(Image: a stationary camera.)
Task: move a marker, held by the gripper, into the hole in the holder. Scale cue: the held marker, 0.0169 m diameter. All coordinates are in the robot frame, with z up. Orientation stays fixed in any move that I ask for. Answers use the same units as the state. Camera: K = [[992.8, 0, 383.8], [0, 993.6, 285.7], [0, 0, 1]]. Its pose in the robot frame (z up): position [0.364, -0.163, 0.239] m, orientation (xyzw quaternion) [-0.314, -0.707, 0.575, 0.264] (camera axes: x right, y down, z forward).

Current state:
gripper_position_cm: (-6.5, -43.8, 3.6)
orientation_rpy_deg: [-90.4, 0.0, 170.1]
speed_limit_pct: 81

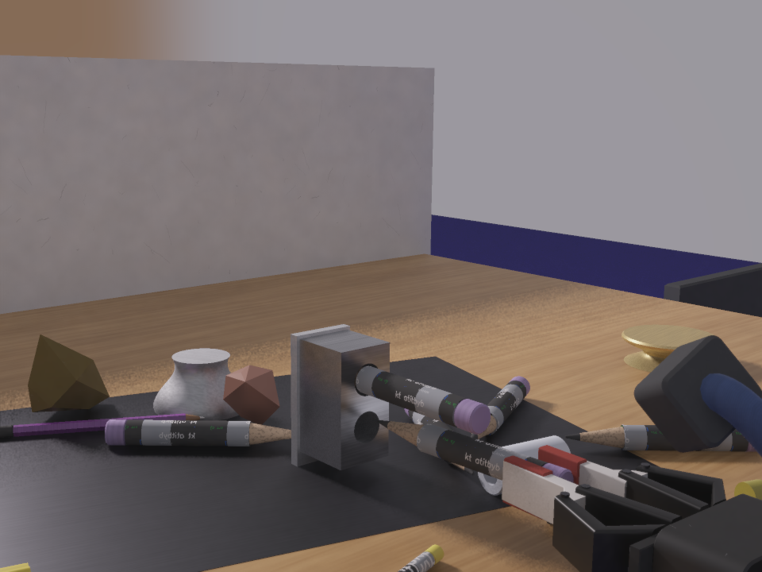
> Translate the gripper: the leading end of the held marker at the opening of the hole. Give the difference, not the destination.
(0.1, -0.9, -0.6)
